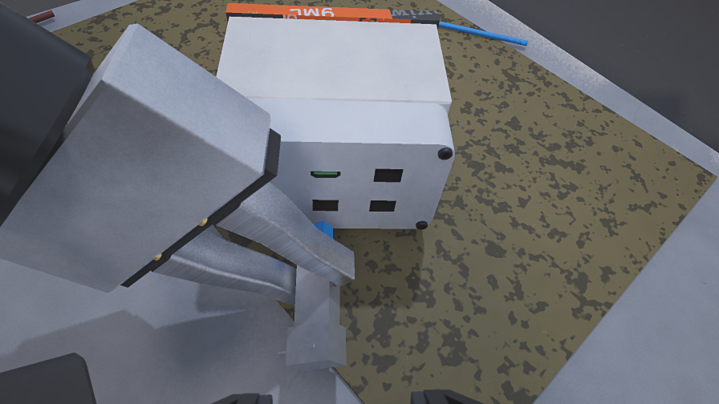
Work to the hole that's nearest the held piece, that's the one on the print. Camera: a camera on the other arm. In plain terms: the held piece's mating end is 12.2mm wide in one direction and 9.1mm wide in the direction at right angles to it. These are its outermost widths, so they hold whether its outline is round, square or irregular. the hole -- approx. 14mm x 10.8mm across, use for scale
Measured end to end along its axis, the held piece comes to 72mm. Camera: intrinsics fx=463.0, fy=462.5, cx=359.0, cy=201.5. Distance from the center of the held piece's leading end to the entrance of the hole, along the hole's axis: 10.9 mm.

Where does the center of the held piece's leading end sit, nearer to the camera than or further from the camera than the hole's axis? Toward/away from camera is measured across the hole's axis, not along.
further
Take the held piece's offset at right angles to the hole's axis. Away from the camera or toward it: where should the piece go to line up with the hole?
Toward it
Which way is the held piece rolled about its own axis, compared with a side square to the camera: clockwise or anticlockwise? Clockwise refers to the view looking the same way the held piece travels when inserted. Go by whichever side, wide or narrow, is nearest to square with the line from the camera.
anticlockwise
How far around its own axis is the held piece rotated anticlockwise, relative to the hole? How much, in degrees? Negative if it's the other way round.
+33
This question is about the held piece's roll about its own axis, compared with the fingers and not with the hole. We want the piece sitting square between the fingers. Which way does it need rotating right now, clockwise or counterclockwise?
It needs rotating counterclockwise, by 14°.
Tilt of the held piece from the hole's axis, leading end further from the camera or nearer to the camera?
nearer
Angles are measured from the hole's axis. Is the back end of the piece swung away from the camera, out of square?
Yes
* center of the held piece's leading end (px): (318, 226)
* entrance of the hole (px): (325, 205)
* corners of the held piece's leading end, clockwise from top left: (305, 225), (323, 220), (332, 226), (314, 232)
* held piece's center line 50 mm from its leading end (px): (317, 318)
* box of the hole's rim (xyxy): [312, 199, 338, 211]
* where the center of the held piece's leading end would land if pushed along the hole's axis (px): (319, 209)
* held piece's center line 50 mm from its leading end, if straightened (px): (316, 316)
